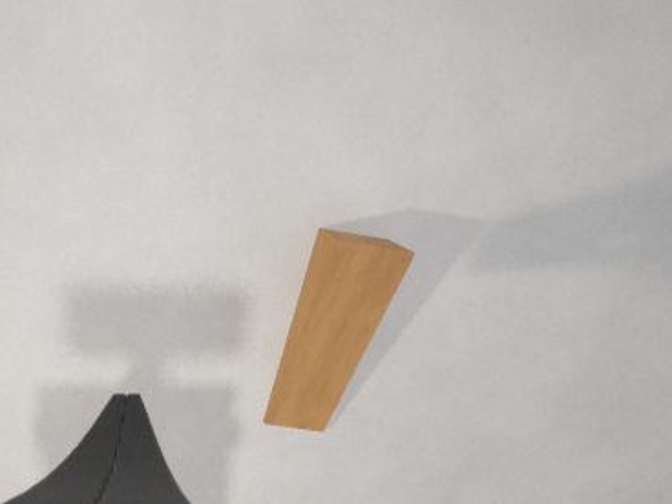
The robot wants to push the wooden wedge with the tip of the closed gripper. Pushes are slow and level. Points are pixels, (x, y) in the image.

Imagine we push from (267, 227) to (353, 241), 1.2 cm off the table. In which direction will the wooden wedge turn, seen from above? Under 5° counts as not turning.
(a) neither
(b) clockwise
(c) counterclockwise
b
